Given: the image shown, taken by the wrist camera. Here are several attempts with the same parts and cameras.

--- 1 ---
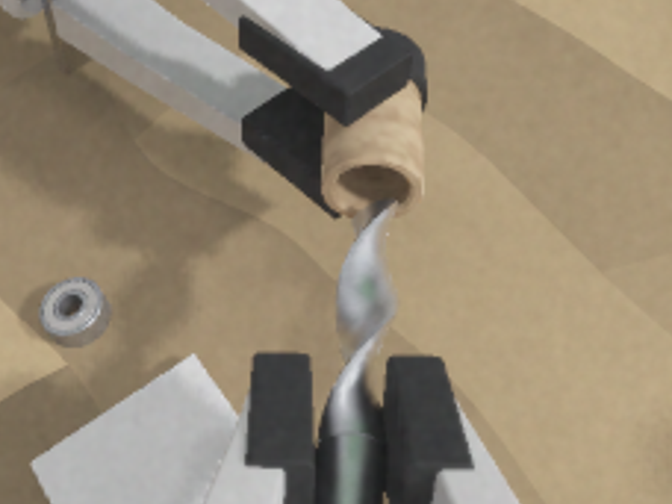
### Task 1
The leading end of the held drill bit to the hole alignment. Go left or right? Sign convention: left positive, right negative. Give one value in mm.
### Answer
0.6
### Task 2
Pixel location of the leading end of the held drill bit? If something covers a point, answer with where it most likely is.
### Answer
(375,213)
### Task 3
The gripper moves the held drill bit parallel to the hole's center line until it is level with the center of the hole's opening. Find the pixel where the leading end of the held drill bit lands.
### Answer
(375,205)
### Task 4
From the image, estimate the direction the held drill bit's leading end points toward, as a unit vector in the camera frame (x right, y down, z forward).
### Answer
[0.14, -0.82, 0.55]

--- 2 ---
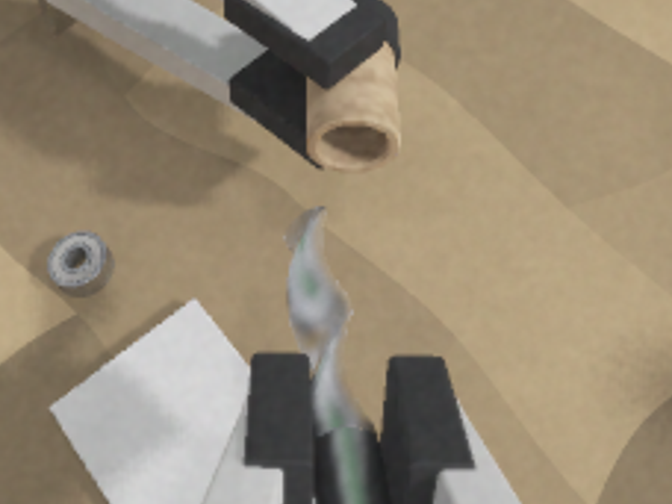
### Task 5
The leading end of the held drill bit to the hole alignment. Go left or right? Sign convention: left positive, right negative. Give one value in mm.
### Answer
-10.3
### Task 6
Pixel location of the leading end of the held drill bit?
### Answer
(305,224)
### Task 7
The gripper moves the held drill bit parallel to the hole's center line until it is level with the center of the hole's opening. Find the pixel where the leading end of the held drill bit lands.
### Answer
(305,142)
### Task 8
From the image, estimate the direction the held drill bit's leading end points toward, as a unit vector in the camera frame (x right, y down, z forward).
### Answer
[-0.09, -0.78, 0.63]

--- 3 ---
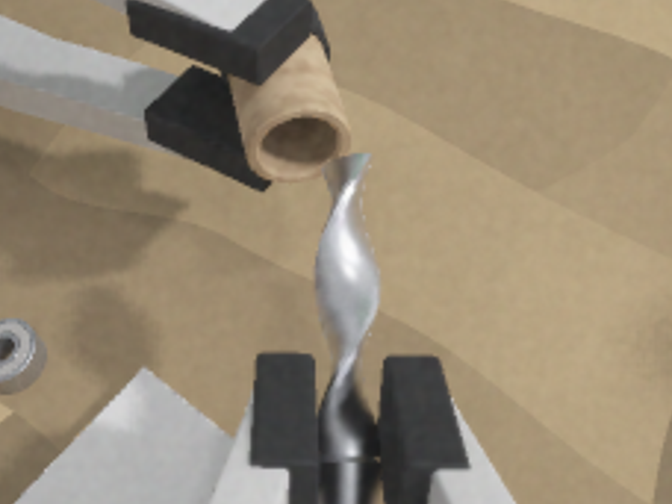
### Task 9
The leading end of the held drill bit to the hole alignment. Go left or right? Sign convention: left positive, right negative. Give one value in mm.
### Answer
7.6
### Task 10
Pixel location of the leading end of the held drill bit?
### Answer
(346,162)
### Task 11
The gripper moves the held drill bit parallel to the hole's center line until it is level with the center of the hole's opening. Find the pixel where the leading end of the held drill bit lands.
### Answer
(337,133)
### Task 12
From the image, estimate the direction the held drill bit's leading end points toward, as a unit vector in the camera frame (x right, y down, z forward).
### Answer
[0.02, -0.98, 0.17]

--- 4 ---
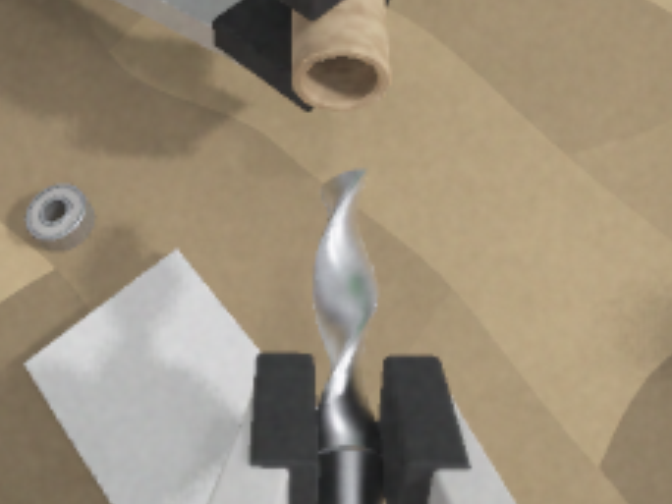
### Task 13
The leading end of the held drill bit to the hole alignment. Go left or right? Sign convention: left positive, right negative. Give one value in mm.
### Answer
0.0
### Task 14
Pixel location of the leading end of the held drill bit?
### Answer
(343,182)
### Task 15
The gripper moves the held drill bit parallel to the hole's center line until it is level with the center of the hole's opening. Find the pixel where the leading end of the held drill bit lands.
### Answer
(341,82)
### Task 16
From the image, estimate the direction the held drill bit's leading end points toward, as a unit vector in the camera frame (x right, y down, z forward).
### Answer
[0.03, -0.93, 0.36]

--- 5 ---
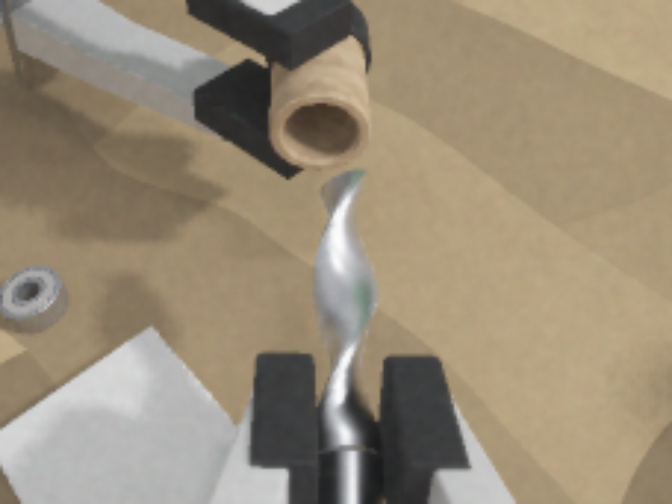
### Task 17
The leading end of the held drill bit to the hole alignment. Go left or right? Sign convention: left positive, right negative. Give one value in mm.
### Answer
4.2
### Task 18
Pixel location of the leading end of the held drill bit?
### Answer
(343,182)
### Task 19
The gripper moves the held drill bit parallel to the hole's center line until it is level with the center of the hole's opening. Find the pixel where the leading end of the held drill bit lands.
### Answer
(341,136)
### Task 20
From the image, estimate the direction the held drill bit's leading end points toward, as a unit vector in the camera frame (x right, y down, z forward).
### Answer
[0.03, -0.93, 0.36]

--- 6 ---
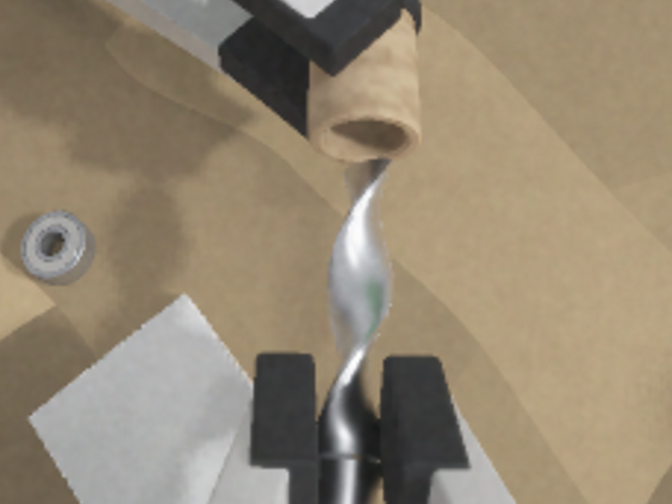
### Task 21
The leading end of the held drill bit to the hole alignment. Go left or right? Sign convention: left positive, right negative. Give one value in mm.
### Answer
0.5
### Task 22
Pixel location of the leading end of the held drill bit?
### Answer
(368,167)
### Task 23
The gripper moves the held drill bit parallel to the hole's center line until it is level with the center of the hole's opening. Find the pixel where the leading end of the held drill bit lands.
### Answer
(367,152)
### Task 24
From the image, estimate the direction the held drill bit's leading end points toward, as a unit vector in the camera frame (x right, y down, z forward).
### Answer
[0.10, -0.97, 0.22]

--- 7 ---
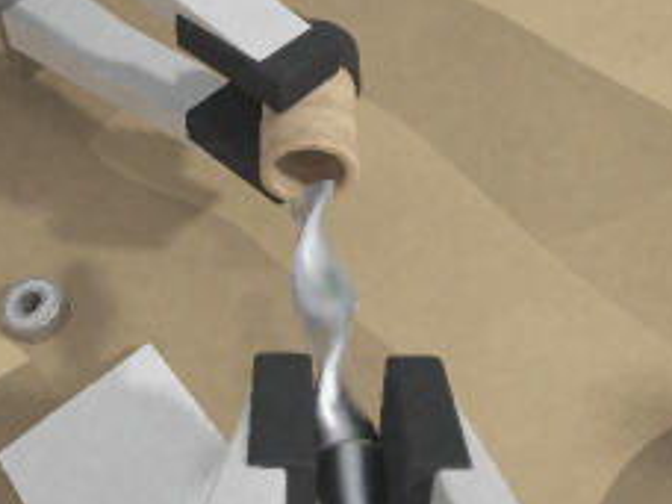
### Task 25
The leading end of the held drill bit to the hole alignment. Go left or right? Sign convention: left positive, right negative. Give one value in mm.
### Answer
0.4
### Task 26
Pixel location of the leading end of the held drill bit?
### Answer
(311,195)
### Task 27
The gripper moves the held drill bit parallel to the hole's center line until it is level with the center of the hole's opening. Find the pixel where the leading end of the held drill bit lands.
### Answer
(310,159)
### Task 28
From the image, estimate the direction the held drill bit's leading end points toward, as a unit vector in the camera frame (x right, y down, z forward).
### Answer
[-0.08, -0.89, 0.46]

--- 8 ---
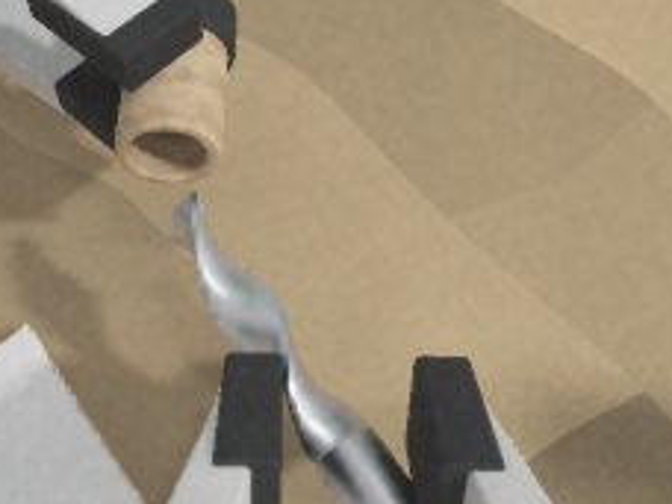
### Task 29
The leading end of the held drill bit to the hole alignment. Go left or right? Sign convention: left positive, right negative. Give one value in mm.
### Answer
3.5
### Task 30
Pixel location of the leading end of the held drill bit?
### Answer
(180,213)
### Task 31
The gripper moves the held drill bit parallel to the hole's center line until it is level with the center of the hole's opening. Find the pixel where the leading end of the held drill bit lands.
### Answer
(184,172)
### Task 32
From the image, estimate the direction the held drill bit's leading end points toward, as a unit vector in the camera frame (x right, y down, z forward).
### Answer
[-0.53, -0.78, 0.32]
